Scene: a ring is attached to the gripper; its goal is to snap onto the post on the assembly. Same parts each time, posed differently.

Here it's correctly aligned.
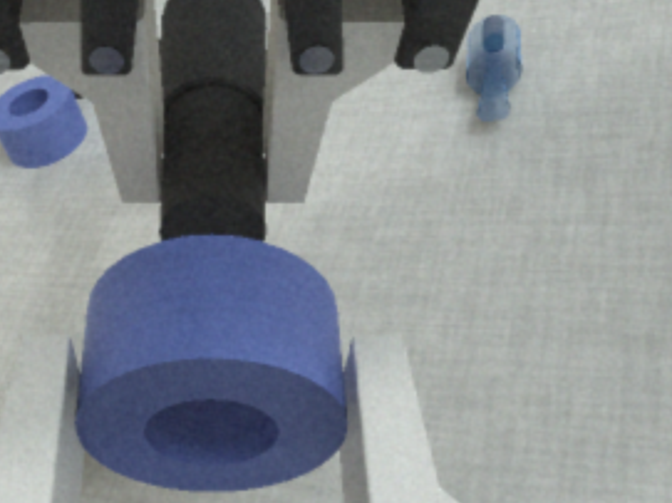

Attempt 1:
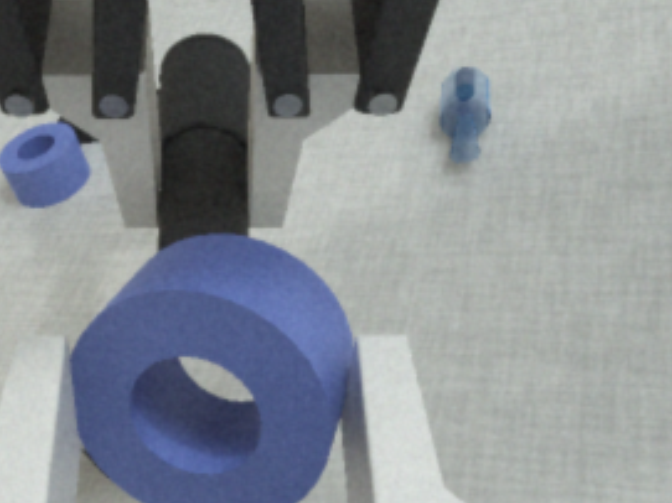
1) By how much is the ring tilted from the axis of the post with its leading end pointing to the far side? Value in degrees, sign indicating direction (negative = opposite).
23
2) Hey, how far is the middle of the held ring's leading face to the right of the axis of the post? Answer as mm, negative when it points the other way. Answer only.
5.0
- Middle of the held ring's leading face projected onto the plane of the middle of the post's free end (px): (230, 205)
